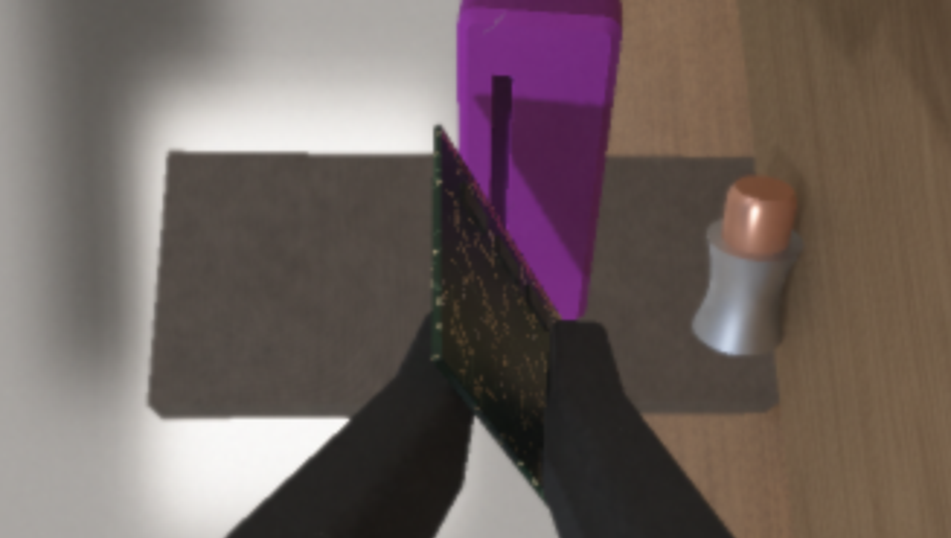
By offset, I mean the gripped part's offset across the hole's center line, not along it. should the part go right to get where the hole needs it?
no

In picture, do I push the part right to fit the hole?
No

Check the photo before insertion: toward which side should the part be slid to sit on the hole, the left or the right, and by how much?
The left, 3 mm

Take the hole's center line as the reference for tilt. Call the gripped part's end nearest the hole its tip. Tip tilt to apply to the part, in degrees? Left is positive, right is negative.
-6°

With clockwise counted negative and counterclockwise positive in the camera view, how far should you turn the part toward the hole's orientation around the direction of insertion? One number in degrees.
-28°

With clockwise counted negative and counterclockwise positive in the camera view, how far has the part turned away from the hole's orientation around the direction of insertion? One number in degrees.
+28°

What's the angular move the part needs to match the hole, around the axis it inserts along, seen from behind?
28 degrees clockwise

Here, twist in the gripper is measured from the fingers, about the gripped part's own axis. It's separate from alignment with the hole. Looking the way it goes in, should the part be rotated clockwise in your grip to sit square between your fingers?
Yes

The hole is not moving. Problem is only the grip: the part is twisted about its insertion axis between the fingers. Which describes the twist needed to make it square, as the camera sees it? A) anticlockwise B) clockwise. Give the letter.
B

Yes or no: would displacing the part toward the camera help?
No

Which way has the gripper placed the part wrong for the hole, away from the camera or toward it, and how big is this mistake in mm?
Toward the camera, 1 mm.

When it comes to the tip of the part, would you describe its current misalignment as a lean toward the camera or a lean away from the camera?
Away

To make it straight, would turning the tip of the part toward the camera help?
Yes
